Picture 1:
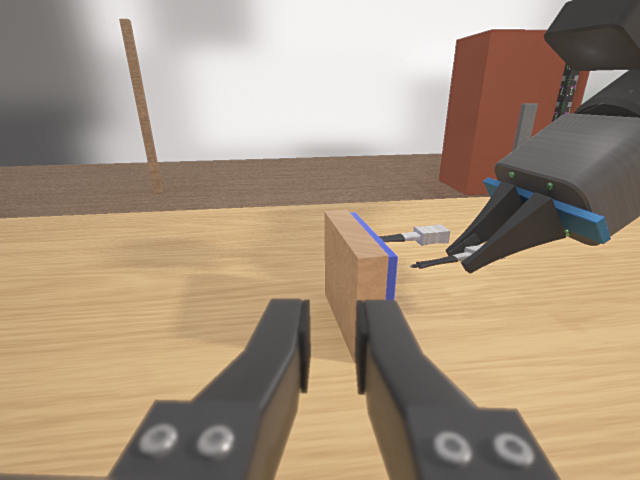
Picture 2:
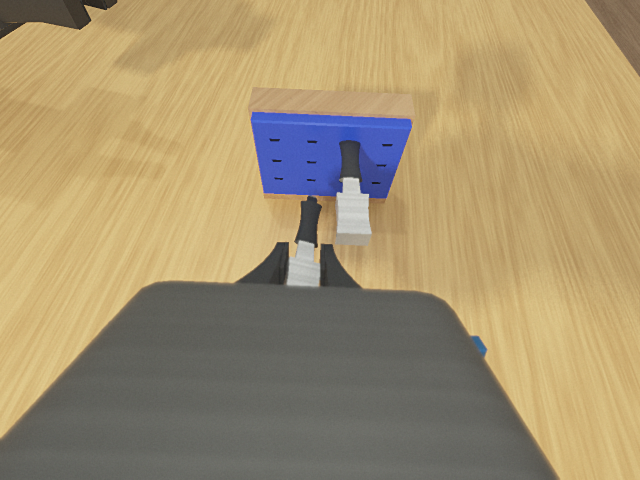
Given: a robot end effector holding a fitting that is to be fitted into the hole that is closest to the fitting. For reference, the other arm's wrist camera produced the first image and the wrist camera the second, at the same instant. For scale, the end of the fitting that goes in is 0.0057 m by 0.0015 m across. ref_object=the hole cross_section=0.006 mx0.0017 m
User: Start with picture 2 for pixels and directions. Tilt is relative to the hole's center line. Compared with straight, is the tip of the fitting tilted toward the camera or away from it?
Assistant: The tip is tilted 7° away from the camera.

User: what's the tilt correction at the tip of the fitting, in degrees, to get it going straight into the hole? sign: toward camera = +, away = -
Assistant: +7°

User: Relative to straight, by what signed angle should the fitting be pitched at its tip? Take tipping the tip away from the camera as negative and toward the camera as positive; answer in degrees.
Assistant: +7°

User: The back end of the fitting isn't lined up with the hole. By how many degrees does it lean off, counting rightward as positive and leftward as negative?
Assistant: -3°

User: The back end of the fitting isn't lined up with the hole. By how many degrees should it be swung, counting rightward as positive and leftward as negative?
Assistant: +3°

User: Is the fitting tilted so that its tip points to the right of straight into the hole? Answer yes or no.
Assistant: yes

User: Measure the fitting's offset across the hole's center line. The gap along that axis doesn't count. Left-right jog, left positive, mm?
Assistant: 1 mm

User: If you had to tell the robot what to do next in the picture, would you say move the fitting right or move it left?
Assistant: I'd say move it left.
